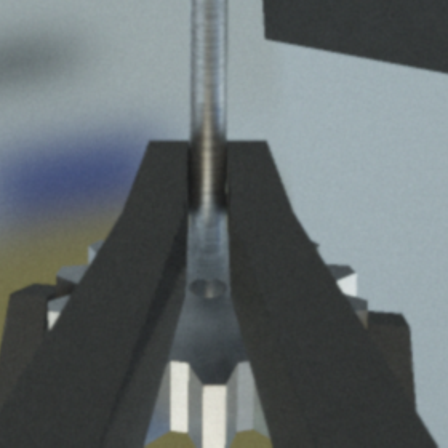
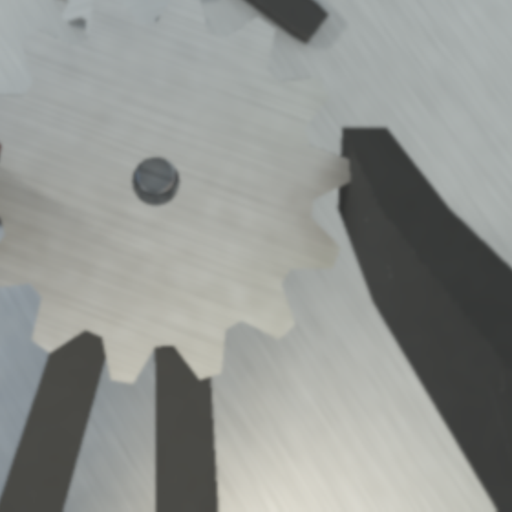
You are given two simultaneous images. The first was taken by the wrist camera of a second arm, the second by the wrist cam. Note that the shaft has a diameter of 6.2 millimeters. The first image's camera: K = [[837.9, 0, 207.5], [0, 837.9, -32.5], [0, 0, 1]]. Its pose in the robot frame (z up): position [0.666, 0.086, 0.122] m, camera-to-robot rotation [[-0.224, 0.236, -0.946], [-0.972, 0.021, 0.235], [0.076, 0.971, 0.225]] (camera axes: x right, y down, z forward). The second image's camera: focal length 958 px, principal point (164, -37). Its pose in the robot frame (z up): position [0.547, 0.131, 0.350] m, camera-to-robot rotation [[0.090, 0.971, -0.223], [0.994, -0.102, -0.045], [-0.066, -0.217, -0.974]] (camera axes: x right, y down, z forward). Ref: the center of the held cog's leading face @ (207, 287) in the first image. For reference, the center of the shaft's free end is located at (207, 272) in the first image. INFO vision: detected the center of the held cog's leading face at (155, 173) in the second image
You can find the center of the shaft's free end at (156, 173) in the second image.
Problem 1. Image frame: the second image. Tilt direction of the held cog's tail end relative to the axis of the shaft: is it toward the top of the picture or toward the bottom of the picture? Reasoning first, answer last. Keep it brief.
Leading end at (155, 173)
10 mm back along its center line: (155, 180)
If it were straight, that would be at (155, 174)
The difference has a component of 6.0 px toward the bottom of the picture
At about 7.48 px/mm, that's 6.0 / 7.48 = 0.8 mm
Its tail end leans asin(0.8 / 10) = 5° that way, so its leading end points toward the top of the picture
Final answer: Down

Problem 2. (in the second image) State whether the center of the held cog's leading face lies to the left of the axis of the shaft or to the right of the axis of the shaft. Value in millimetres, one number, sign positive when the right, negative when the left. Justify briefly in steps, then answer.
Leading end at (155, 173), shaft at (156, 173)
Gap along the axis ≈ 2.9 mm
Pushed straight on, it lands at (155, 173)
Its miss has a component of 0.1 px to the left
Scale that way ≈ 6.66 px/mm
Offset = 0.1 / 6.66 = 0.0 mm
Final answer: 0.0
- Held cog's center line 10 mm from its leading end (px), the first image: (207, 342)
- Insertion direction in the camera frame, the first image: [0.00, -0.98, -0.21]
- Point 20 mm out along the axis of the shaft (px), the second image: (156, 176)
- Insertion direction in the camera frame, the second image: [-0.01, 0.20, 0.98]
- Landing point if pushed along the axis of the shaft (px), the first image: (207, 271)
